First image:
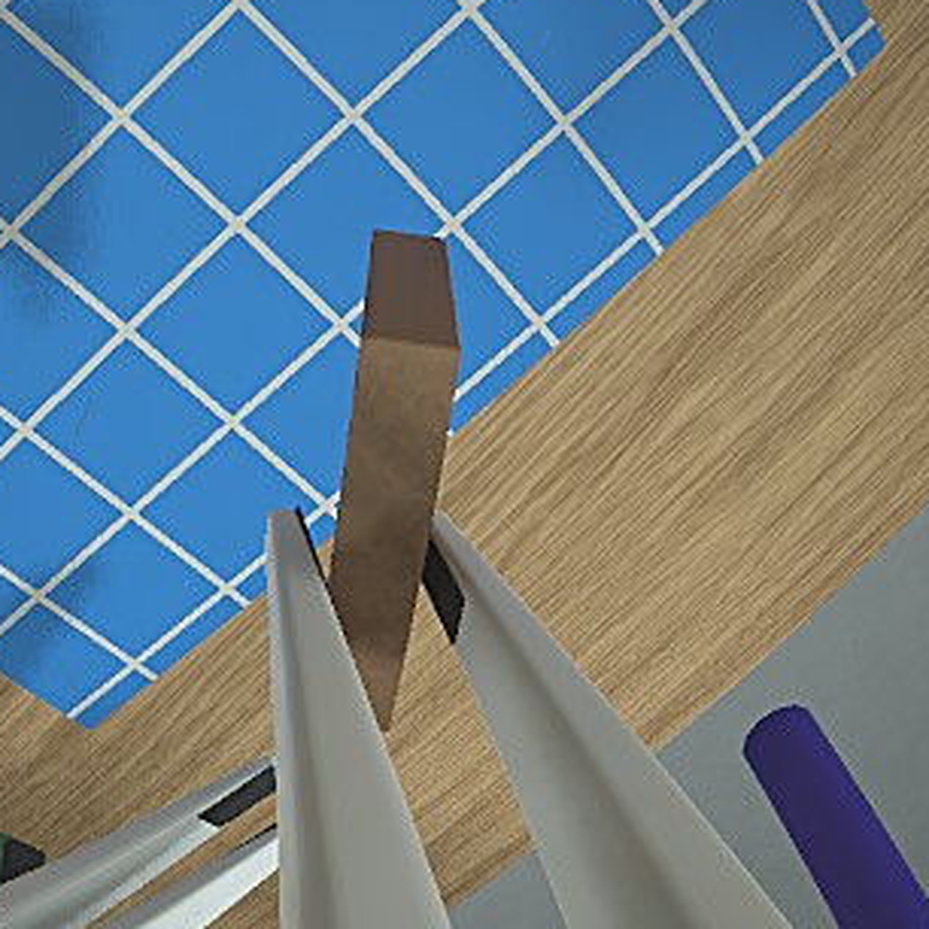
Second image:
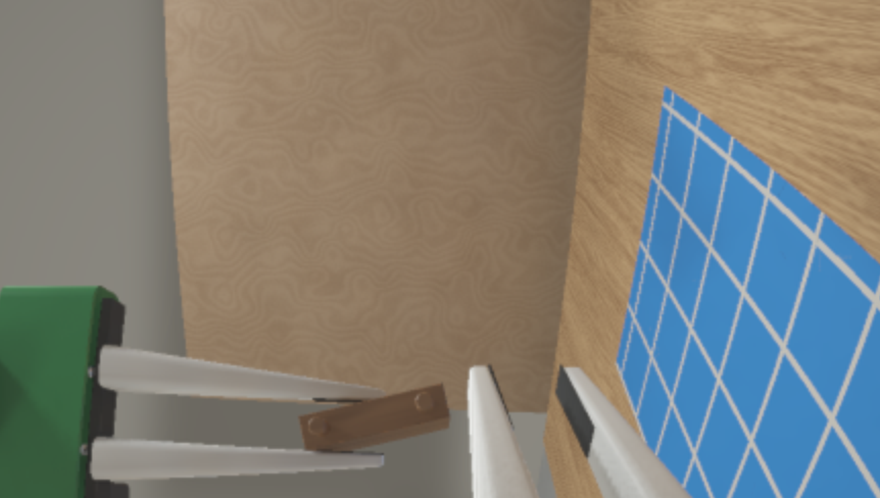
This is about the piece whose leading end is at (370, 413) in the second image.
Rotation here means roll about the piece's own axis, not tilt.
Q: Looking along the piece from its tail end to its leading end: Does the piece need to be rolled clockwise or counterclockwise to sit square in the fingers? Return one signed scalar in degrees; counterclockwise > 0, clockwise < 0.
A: 15

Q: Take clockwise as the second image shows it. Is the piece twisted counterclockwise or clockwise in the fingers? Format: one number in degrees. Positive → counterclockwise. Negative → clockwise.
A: 15

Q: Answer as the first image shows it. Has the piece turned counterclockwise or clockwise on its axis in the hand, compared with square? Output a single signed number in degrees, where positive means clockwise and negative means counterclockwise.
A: 15
